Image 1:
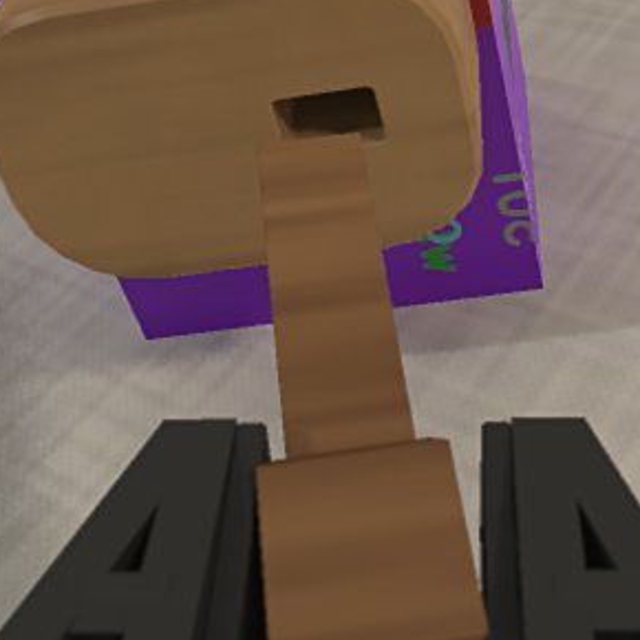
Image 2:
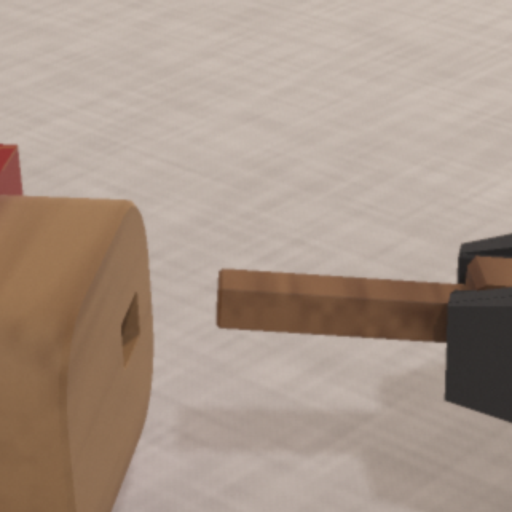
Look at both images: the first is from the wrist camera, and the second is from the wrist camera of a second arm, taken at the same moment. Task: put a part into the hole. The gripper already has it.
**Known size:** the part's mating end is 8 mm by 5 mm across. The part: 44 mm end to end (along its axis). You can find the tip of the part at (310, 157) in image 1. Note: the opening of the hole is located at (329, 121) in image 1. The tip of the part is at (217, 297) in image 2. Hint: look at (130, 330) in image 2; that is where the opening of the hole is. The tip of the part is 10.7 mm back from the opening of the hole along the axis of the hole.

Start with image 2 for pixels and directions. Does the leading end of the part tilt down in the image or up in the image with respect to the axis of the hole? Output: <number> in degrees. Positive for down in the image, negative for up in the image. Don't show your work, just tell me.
-1
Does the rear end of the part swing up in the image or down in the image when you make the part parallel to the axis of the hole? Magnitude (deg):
Up, 1°
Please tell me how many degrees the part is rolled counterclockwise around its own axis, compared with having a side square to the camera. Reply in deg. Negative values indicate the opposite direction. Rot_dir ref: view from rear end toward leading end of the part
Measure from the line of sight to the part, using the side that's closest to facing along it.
18
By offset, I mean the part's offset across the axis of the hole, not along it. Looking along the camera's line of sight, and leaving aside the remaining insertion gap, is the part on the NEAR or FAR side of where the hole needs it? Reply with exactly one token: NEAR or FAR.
NEAR
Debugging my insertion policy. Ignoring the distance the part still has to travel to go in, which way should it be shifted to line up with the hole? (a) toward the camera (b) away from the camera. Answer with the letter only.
b
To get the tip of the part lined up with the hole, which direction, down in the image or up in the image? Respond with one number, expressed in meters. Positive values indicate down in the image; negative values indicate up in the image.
0.0044
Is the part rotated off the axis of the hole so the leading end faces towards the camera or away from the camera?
Towards
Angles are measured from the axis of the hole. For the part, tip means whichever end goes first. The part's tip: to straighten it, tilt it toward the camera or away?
Away, by 11°.
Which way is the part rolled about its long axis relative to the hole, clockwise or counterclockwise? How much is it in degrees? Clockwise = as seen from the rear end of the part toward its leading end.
Clockwise, 10°
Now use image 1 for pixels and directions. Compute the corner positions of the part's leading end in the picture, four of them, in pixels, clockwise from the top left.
(260, 142), (355, 131), (358, 172), (265, 183)
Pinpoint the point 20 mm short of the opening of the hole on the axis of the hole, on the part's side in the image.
(310, 285)
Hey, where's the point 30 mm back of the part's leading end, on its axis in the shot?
(356, 491)
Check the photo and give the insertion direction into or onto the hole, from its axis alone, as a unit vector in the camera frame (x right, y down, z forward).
[0.00, -0.61, 0.79]
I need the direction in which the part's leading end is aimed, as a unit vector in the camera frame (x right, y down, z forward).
[-0.17, -0.66, 0.73]
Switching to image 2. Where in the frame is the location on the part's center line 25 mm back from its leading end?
(426, 311)
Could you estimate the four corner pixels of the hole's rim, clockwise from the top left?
(137, 290), (140, 334), (124, 371), (121, 326)
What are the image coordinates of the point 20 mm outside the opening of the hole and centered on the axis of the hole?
(295, 338)
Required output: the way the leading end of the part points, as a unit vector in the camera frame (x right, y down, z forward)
[-1.00, -0.06, -0.05]
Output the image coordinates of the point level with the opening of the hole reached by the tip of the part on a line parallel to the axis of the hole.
(128, 293)
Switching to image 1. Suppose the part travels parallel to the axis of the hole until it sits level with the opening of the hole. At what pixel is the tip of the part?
(320, 77)
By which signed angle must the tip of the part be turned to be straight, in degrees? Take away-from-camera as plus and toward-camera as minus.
+3°
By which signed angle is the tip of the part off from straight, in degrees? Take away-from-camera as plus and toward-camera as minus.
-3°
